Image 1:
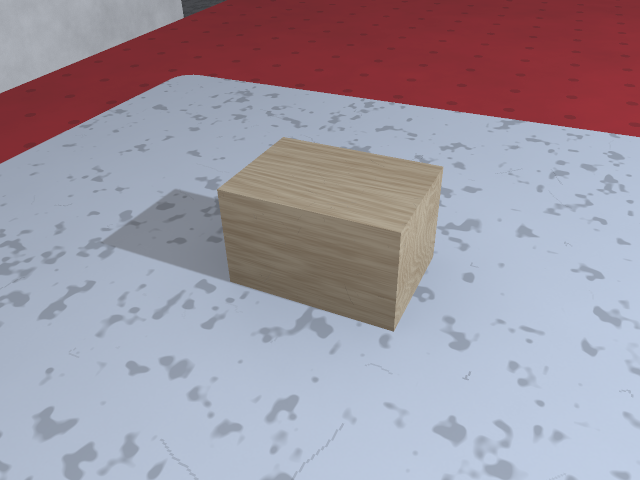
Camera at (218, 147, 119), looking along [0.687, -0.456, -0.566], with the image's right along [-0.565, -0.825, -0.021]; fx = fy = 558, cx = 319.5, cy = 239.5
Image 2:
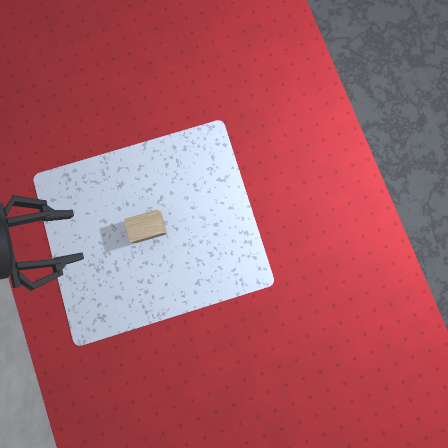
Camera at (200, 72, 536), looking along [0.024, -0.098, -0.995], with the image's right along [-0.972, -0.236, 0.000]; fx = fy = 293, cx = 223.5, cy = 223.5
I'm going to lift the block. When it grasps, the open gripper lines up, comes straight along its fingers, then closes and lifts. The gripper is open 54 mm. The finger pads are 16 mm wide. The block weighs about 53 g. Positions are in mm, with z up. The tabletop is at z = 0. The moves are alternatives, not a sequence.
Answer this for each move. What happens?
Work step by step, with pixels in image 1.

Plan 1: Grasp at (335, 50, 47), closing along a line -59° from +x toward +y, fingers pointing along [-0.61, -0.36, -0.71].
Open fingertips: (337, 190) and (402, 116)
Their height above the table: 47 mm
Way in: clear.
Between the pads: nothing. They close 8 mm short of it.
Answer: The fingers miss it, and close on air.

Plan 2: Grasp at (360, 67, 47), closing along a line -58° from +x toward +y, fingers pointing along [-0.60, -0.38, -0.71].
Open fingertips: (234, 174) and (313, 106)
Their height above the table: 47 mm
Way in: clear.
Between the pads: nothing. They close 7 mm to the side of it.
Answer: The fingers miss it, and close on air.

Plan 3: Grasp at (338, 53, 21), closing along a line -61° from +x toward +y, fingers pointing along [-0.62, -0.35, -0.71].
Open fingertips: (321, 268) and (387, 185)
Their height above the table: 21 mm
Way in: clear.
The fingers overlap it by 29 mm from their tips.
Width at the pads: 41 mm
Once gripped, the pads press on it head-on.
Weight: about 53 g
Center of mass: (333, 225)
The pads can hold that.
Answer: It's held firmly, and lifts cleanly.

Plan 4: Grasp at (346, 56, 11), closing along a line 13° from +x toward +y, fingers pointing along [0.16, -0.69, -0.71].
Open fingertips: (280, 214) and (400, 272)
Their height above the table: 11 mm
Way in: a finger hits the block at (374, 226).
Answer: A finger hits the block on the way in.

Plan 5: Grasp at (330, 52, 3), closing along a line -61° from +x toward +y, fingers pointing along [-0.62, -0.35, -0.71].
Open fingertips: (339, 329) and (400, 236)
Their height above the table: 3 mm
Way in: a finger hits the table at (381, 236).
Answer: A finger hits the table on the way in.
